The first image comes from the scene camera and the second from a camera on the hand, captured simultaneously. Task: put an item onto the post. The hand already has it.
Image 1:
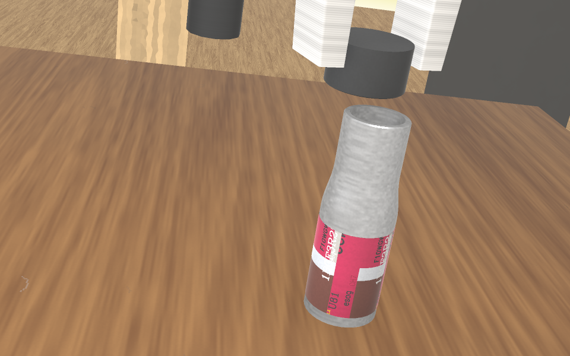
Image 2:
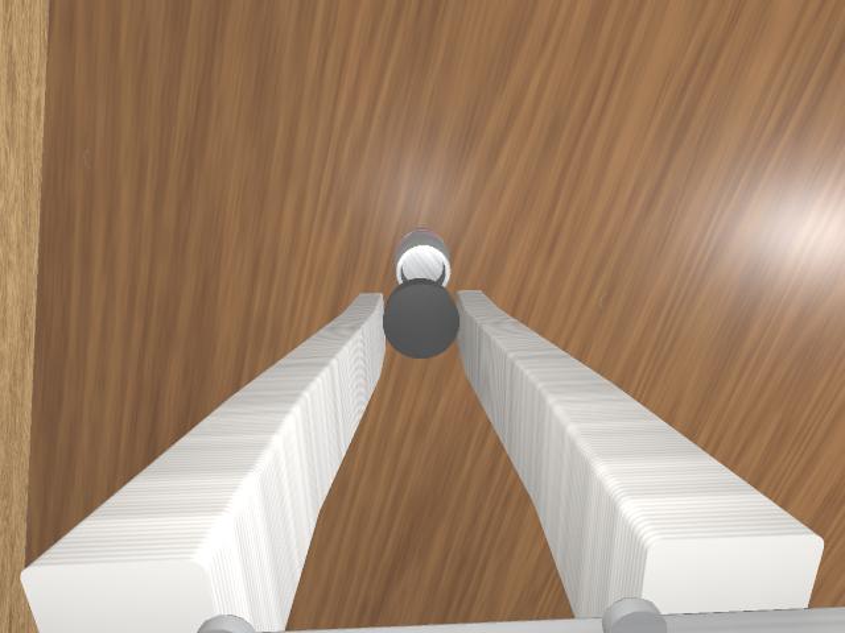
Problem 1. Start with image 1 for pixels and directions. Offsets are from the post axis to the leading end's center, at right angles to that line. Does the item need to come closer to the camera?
Yes.
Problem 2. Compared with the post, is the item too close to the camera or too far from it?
Too far
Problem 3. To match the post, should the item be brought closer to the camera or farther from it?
Closer
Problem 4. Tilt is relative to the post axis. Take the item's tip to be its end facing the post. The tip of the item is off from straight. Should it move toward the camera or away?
toward
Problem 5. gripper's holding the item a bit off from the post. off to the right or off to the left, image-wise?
to the left
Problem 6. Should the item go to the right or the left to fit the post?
It should go to the right.
